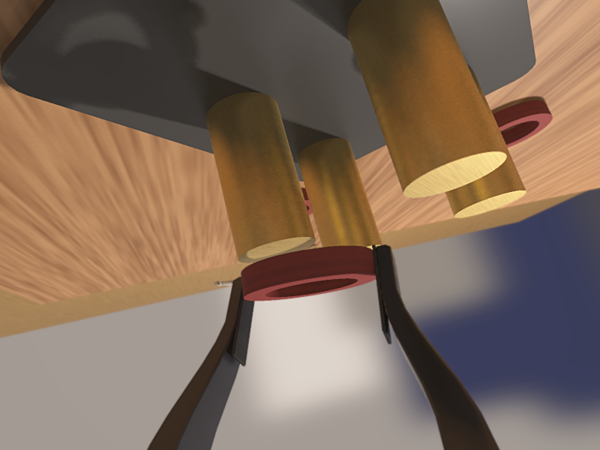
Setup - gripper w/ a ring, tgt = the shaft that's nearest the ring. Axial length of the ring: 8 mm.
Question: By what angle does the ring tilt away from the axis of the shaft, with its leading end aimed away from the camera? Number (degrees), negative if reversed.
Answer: 1
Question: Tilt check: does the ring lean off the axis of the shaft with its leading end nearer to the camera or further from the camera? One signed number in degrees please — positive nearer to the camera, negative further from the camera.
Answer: -1
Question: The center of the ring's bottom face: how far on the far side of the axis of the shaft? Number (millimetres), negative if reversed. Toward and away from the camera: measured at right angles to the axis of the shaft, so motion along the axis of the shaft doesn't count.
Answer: -0.2
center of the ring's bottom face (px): (307, 263)
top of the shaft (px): (277, 250)
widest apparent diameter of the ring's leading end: 134 px
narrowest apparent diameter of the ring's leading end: 25 px
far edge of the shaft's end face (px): (280, 258)
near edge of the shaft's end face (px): (273, 242)
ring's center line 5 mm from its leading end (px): (309, 278)
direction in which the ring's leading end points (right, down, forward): [-0.15, -0.95, 0.27]
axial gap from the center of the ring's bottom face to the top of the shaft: 6.6 mm
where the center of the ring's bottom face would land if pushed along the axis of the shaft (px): (302, 244)
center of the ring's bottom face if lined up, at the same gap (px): (282, 270)
